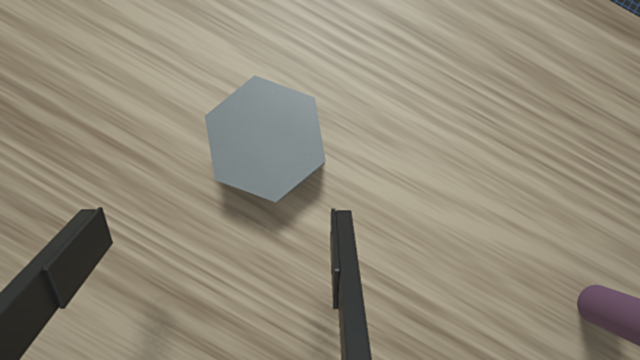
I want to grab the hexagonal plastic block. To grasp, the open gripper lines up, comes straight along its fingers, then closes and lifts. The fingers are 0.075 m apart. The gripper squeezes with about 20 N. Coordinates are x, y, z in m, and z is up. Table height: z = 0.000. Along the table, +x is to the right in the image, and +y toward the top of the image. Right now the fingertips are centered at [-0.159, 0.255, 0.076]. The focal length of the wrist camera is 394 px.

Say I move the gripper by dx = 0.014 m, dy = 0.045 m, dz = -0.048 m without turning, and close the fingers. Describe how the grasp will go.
It's held firmly, and lifts cleanly.

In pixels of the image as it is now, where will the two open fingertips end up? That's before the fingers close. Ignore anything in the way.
[195, 118] and [356, 119]
